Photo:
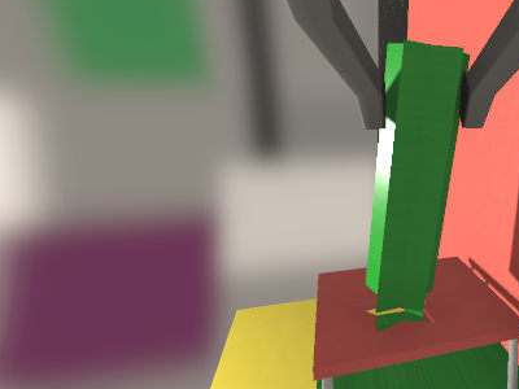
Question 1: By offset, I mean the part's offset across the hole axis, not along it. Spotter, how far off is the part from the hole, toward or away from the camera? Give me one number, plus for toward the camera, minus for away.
+4.9 mm
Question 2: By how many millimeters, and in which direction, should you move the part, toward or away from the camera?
4.9 mm away from the camera
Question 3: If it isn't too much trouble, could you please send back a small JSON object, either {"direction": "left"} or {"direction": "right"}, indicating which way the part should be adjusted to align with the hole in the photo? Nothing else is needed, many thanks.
{"direction": "left"}
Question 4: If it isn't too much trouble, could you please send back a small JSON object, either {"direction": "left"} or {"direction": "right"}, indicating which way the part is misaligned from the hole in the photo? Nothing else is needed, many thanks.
{"direction": "right"}
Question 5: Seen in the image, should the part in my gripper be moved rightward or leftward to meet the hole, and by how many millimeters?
Leftward, 1.4 mm
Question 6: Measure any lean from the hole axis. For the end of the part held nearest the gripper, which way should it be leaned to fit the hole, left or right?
left
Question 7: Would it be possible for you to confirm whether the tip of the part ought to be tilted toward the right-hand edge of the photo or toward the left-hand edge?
It ought to be tilted toward the right-hand edge.
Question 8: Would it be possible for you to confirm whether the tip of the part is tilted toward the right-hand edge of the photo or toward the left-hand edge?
It is tilted toward the left-hand edge.
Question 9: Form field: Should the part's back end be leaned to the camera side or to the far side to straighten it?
The back end should be leaned 8.3° to the far side.
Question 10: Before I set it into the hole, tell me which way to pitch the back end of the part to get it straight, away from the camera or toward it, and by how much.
Away from the camera by 8.3°
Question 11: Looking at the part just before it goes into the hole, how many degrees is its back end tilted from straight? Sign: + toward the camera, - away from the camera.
+8.3°
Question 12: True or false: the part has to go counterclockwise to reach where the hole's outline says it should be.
True.
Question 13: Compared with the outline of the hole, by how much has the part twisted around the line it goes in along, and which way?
Clockwise, 12.6°.
